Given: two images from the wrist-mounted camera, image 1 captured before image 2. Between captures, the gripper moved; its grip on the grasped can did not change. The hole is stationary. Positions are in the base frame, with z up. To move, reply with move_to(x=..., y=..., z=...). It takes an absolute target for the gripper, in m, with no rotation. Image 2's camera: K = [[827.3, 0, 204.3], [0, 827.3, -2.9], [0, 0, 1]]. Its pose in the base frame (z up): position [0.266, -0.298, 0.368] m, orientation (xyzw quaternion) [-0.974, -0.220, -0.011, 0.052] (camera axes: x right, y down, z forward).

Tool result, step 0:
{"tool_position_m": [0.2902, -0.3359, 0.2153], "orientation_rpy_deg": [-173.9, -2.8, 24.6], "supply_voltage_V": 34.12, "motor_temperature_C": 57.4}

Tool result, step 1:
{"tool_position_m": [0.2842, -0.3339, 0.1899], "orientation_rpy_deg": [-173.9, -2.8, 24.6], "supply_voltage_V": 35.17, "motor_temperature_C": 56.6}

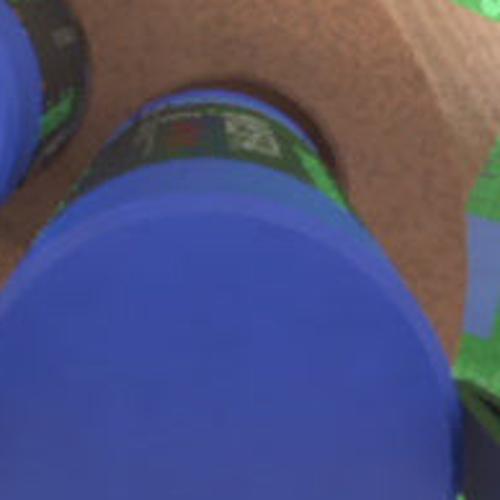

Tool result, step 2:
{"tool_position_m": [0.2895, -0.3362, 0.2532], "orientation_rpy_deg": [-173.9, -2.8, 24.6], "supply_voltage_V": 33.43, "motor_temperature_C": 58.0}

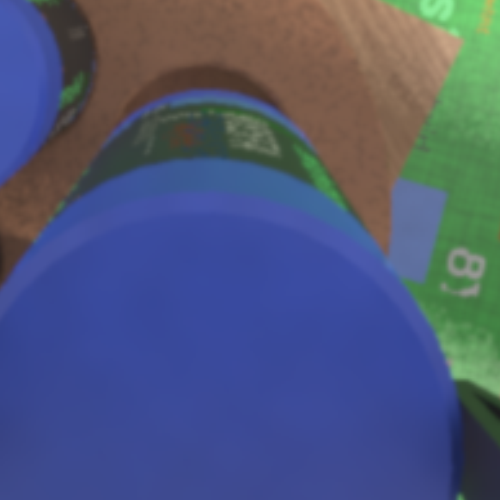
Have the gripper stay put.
move_to(x=0.2895, y=-0.3362, z=0.2532)
